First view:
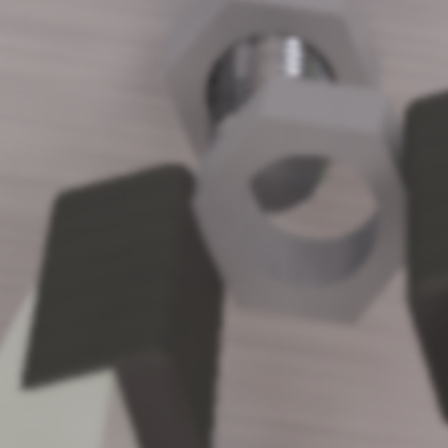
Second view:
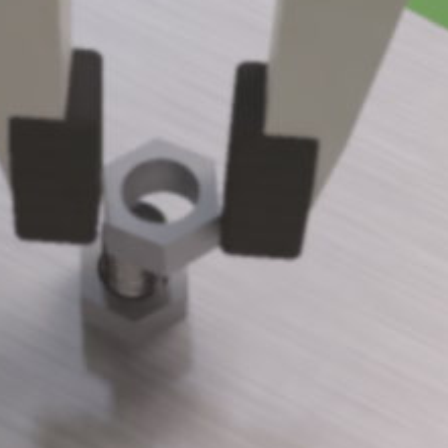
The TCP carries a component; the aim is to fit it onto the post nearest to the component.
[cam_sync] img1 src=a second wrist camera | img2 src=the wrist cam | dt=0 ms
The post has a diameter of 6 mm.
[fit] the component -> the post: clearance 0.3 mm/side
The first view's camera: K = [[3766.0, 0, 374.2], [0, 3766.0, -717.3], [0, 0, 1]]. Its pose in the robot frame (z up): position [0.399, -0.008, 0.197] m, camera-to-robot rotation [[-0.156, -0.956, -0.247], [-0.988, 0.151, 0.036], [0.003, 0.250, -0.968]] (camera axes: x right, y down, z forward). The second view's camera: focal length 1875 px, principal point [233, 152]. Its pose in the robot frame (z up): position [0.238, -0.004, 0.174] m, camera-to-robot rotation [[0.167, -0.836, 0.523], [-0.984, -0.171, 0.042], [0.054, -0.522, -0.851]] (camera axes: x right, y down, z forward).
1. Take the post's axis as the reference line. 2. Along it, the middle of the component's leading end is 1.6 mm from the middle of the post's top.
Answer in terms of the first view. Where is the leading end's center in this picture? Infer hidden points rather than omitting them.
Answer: [317, 174]
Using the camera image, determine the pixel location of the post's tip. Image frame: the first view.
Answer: [268, 162]
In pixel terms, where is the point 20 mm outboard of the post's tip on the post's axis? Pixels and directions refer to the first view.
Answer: [257, 385]
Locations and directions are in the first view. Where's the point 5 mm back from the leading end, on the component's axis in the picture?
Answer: [307, 220]
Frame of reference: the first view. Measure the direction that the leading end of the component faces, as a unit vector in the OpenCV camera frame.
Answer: [0.07, -0.19, 0.98]
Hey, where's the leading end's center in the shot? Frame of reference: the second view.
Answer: [162, 224]
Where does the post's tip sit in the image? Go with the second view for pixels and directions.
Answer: [134, 227]
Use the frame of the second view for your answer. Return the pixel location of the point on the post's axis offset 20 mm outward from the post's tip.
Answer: [137, 100]
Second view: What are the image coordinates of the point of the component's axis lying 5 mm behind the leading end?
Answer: [160, 191]
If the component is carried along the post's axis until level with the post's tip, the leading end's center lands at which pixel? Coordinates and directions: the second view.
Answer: [161, 233]
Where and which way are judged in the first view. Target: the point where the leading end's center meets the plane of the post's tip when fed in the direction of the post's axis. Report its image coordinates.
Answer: [317, 158]
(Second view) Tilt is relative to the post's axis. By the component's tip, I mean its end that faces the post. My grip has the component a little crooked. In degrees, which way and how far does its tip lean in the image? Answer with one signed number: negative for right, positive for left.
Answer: -3°
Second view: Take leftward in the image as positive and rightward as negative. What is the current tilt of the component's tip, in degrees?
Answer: -3°
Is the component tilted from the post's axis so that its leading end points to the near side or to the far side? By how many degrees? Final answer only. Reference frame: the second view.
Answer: 5° to the near side
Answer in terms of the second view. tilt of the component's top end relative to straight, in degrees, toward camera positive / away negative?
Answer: -5°
